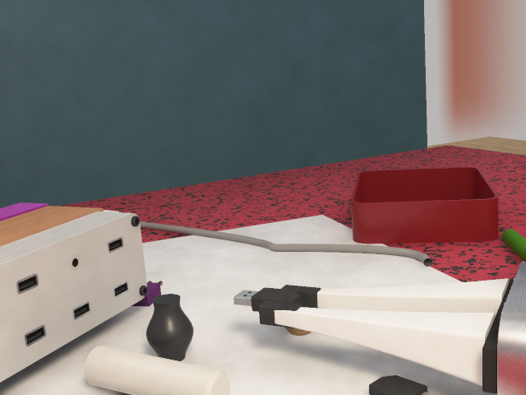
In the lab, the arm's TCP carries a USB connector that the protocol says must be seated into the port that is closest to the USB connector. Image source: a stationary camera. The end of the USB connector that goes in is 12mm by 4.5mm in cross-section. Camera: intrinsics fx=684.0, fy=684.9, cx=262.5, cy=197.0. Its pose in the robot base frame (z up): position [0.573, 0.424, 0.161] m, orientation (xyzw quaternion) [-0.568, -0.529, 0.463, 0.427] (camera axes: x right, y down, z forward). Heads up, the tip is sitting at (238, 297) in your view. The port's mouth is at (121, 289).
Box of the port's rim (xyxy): [114, 282, 127, 296]
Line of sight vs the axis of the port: 52°
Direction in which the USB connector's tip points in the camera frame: [-0.89, -0.02, 0.45]
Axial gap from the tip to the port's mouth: 82 mm
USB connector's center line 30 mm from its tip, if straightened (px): (288, 302)
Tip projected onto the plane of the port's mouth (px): (120, 284)

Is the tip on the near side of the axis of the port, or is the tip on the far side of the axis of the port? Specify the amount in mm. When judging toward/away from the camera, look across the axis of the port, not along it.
Near side, 1 mm

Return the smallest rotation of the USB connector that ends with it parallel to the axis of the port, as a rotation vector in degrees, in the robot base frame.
[0, 0, 0]

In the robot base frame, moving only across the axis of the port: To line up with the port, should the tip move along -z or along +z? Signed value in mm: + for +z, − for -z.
-3

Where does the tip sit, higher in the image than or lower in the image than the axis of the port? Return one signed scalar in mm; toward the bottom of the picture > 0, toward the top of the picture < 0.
-3

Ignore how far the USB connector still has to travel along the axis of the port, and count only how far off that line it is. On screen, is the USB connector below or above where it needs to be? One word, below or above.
above

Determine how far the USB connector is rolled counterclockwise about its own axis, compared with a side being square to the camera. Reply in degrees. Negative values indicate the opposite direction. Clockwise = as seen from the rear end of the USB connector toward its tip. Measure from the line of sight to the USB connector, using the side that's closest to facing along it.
22

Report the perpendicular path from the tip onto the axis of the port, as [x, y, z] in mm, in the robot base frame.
[-0.1, 0.0, -2.9]
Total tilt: 0°
